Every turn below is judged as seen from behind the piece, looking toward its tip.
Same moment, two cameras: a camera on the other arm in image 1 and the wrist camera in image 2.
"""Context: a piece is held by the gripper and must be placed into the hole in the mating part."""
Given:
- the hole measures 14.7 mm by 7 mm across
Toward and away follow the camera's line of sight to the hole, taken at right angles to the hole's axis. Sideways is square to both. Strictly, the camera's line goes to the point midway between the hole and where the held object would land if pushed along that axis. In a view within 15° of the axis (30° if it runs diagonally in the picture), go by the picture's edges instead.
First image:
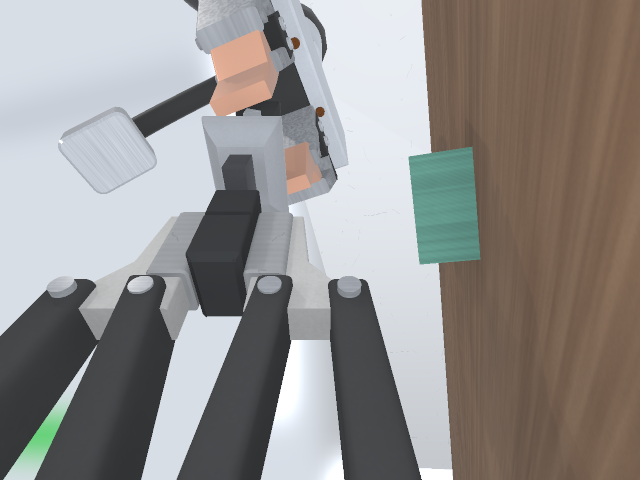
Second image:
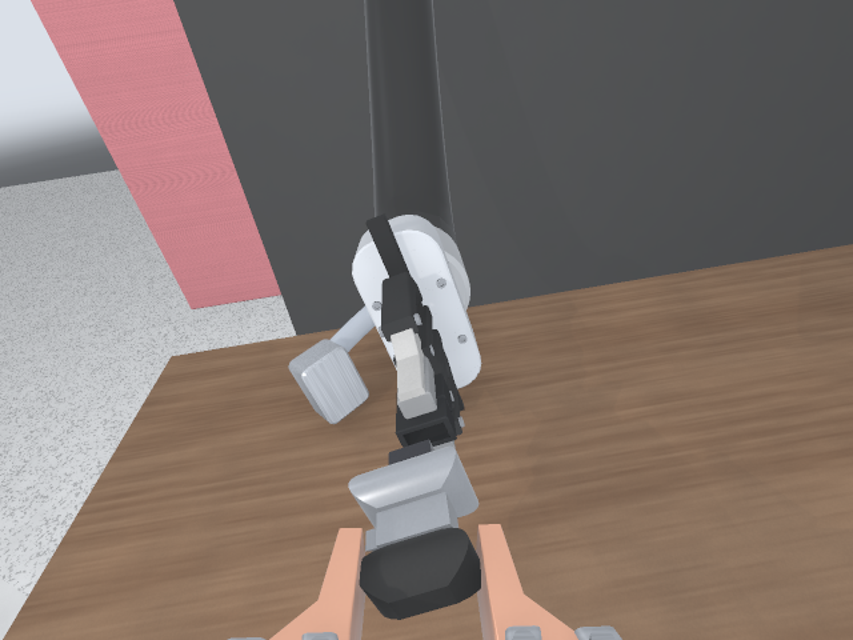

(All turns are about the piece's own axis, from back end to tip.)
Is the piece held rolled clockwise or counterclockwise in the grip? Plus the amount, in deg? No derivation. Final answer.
counterclockwise, 19°
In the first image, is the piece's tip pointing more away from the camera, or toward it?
toward
